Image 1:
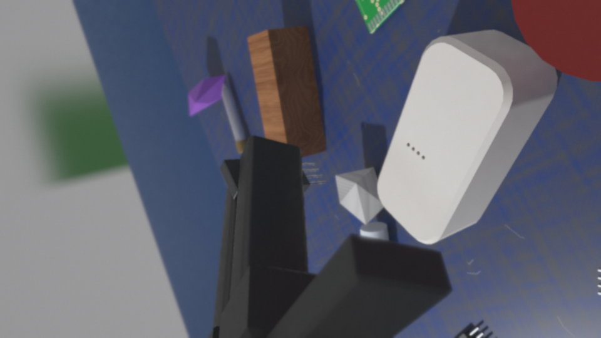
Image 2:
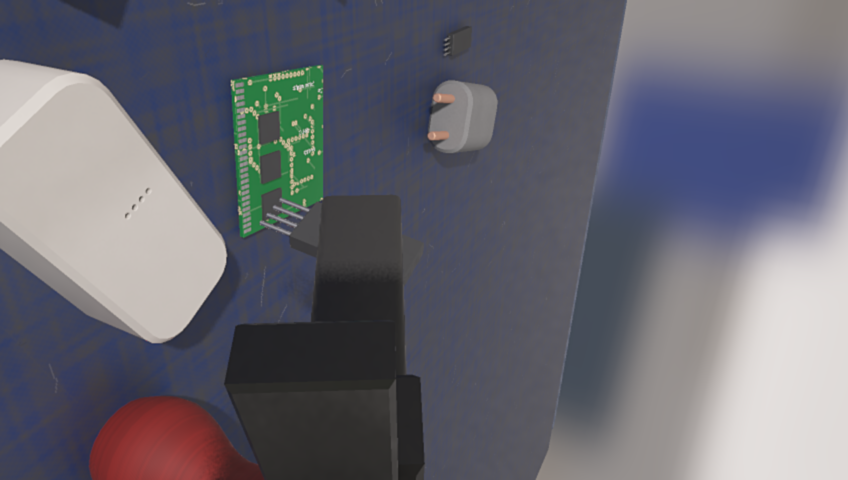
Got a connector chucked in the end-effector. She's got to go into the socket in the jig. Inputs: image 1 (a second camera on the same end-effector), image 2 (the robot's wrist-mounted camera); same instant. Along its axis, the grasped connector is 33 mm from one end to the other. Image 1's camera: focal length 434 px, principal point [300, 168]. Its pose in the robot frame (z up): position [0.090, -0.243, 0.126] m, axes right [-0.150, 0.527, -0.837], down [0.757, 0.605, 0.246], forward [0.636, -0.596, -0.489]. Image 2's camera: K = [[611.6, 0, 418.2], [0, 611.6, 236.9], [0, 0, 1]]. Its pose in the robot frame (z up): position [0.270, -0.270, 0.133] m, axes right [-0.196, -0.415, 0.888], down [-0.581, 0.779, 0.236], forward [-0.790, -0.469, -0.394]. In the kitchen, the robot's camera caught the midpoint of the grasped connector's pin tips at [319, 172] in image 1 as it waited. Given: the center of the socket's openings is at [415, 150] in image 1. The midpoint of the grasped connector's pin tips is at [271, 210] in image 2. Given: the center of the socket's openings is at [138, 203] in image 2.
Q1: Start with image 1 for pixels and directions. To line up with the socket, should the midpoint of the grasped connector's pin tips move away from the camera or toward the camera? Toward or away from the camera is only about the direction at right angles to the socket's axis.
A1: toward

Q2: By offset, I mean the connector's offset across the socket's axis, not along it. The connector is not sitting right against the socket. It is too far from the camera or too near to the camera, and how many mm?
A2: Too far from the camera, by 6.0 mm.

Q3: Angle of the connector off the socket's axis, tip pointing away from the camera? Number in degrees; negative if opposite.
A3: 10

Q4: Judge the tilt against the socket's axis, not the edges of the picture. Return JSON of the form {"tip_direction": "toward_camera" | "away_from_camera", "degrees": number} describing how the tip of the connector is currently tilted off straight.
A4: {"tip_direction": "away_from_camera", "degrees": 10}

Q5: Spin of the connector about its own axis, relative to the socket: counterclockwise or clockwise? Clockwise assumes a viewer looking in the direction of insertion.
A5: clockwise

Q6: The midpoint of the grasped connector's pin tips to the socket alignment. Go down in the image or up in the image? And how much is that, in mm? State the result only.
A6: down, 2.7 mm

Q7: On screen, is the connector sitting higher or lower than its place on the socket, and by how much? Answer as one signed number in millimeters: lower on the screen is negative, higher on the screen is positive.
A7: +2.7 mm
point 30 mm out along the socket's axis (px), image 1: [348, 172]
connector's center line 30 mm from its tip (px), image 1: [237, 178]
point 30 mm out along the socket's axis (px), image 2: [237, 233]
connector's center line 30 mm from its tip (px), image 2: [400, 262]
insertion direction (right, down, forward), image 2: [-0.89, -0.24, 0.39]
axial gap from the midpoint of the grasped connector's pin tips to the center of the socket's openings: 36.4 mm
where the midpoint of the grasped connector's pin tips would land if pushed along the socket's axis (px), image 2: [147, 176]
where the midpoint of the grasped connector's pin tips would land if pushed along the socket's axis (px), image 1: [401, 147]
